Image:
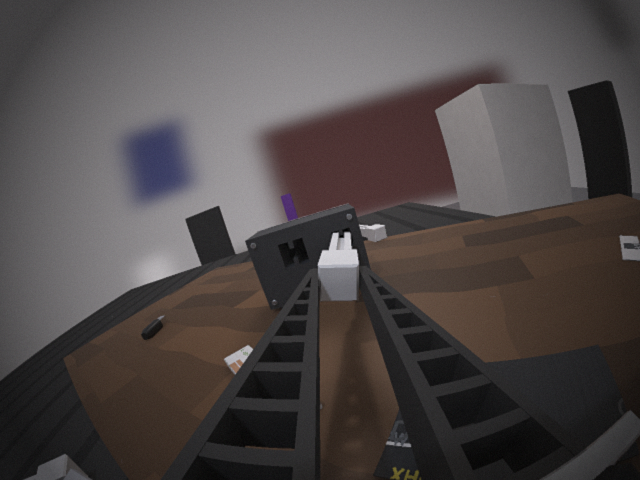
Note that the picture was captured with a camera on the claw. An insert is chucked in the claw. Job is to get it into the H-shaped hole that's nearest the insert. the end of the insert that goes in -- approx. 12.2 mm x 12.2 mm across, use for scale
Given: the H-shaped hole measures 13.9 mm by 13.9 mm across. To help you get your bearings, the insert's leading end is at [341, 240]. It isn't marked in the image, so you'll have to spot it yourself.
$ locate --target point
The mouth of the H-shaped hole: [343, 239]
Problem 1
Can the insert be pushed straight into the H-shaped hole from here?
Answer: No. Tilt the insert's back end 5° to the right, pivoting on its tip. Twist it 14° anticlockwise, as seen from its back end. Shift the insert 1.2 mm to the right. Then push it straight in.

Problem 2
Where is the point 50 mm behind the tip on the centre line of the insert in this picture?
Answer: [340, 261]

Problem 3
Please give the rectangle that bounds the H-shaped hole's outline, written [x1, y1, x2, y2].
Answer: [332, 228, 354, 249]

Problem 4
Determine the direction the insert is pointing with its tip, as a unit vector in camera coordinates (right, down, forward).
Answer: [0.08, -0.25, 0.97]

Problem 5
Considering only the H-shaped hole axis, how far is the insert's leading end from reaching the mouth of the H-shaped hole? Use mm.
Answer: Can't tell exactly from nearly end-on: probably 0 to 16 mm. A look from the side would help.

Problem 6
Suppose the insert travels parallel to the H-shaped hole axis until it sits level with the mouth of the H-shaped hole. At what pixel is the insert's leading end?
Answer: [341, 239]
